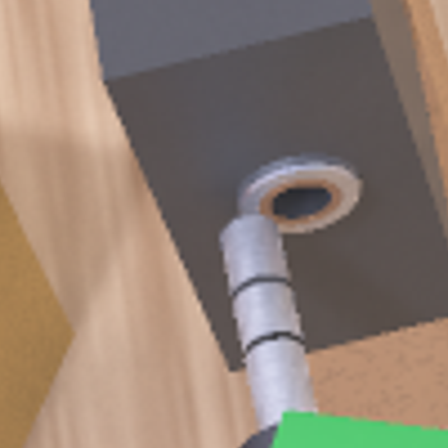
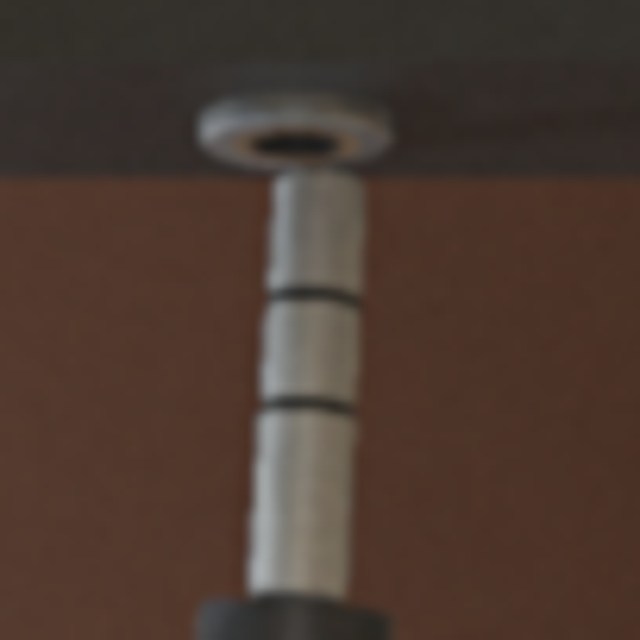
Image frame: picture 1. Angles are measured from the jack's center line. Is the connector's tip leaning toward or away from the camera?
It's leaning away from the camera.
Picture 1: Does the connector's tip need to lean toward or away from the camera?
It needs to lean toward the camera.
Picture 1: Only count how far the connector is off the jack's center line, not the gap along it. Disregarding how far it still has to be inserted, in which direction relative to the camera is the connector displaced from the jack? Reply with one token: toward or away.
away
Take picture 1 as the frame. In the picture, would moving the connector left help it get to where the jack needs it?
No
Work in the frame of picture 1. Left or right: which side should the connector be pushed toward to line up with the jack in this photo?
right
